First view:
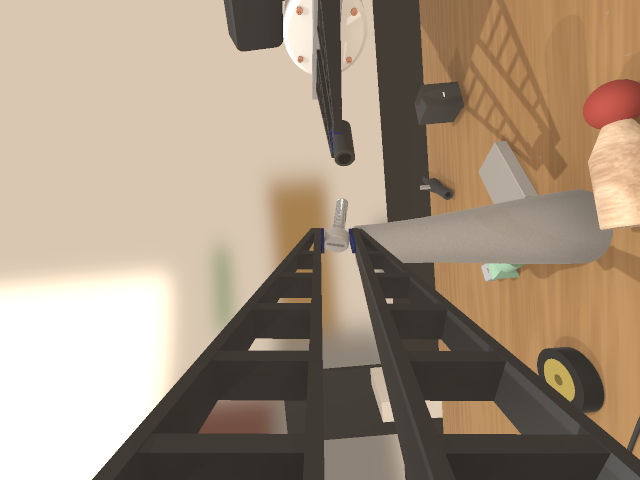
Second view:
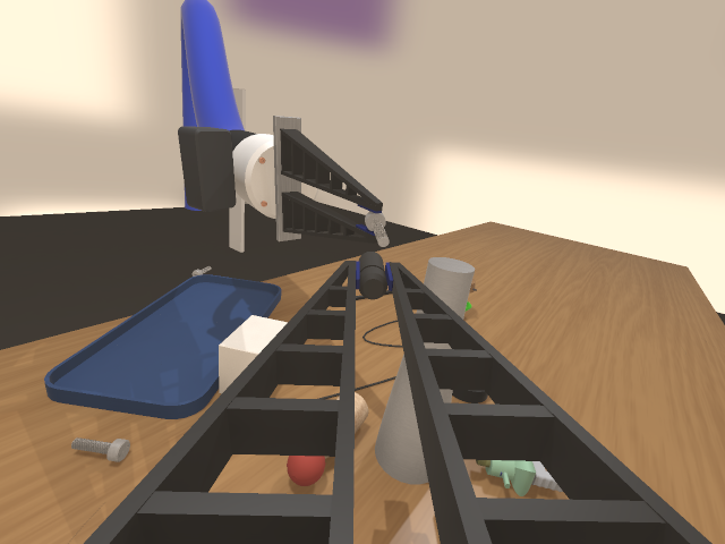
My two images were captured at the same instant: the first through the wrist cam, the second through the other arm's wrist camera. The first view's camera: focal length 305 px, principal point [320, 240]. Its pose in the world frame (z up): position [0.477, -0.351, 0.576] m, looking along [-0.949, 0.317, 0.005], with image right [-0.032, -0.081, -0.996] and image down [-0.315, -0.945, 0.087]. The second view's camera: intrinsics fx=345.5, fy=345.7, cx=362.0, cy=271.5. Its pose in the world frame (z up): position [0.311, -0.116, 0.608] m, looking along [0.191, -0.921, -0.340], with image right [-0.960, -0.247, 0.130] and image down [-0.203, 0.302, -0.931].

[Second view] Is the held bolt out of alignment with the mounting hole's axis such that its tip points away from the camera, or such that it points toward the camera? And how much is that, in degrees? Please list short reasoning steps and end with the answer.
Tip at [383, 242]
20 mm back along its center line: [376, 225]
If it were straight, that would be at [381, 231]
The difference has a component of 7.5 px toward the camera
At about 1.74 px/mm, that's 7.5 / 1.74 = 4.3 mm
Its rear end leans asin(4.3 / 20) = 12° that way, so its tip points away from the camera
Answer: Away, 12°

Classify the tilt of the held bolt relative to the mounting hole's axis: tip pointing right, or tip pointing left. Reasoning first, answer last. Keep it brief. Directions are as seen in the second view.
Tip at [383, 242]
20 mm back along its center line: [376, 225]
If it were straight, that would be at [381, 231]
The difference has a component of 3.3 px left
At about 1.79 px/mm, that's 3.3 / 1.79 = 1.8 mm
Its rear end leans asin(1.8 / 20) = 5° that way, so its tip points right
Answer: Right

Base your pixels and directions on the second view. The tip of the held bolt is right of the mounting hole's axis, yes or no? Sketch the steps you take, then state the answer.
Tip at [383, 242], mounting hole at [370, 262]
Gap along the axis ≈ 23.9 mm
Pushed straight in, it lands at [387, 258]
Its miss has a component of 17.4 px right
Scale that way ≈ 2.25 px/mm
Offset = 17.4 / 2.25 = 7.7 mm
Answer: Yes
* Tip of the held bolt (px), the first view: [342, 202]
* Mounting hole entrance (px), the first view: [344, 158]
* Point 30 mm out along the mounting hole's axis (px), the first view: [350, 202]
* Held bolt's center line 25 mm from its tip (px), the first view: [336, 238]
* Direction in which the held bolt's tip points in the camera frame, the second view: [0.14, 0.55, -0.83]
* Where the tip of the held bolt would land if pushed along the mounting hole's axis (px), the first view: [338, 169]
